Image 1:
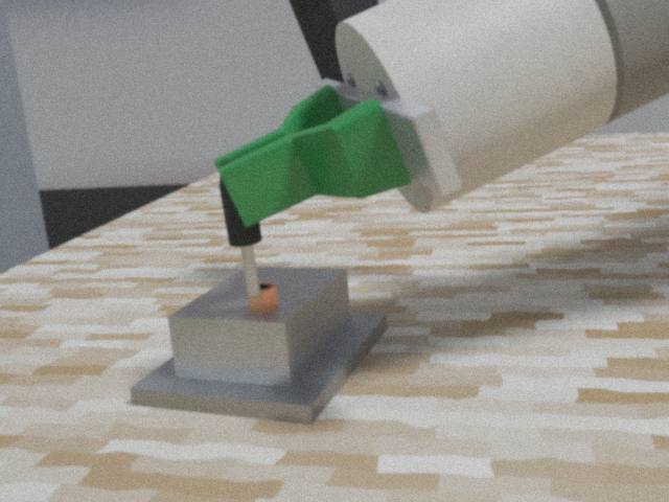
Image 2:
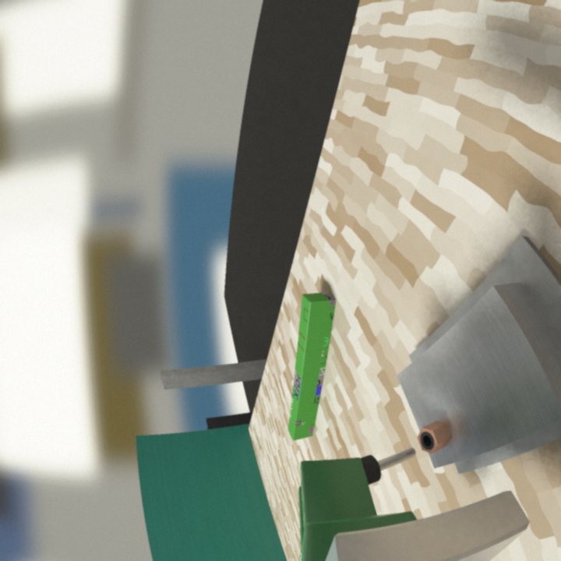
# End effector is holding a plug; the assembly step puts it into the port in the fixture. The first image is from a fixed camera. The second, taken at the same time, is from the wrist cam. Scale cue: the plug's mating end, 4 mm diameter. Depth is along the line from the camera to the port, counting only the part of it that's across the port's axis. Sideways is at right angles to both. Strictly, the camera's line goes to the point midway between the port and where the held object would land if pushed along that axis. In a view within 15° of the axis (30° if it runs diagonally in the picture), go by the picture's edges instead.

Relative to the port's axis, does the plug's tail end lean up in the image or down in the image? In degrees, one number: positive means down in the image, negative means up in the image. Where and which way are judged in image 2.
-1.6
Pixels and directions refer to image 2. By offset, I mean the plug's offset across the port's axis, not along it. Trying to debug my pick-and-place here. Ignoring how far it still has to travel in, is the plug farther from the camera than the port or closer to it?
Farther
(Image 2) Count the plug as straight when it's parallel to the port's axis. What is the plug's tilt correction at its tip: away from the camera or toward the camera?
The tip needs 3.6° away from the camera.
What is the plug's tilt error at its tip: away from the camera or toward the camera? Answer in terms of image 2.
The tip is off by 3.6° toward the camera.
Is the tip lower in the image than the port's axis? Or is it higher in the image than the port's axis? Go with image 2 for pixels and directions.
Lower
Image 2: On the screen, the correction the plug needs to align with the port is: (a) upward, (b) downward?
(a) upward
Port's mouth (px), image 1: (261, 286)
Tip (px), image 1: (254, 295)
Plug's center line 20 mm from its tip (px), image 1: (244, 235)
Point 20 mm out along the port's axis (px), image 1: (254, 227)
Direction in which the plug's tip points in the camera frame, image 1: [0.13, 0.95, 0.30]
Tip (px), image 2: (413, 451)
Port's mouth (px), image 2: (427, 440)
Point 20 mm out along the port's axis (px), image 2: (382, 461)
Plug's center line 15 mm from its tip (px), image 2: (380, 465)
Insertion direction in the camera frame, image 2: [0.95, -0.06, 0.32]
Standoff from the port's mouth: 0.2 mm
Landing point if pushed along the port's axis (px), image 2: (414, 451)
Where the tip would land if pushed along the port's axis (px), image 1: (254, 296)
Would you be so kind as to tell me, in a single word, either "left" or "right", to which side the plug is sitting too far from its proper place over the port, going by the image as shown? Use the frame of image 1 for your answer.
left
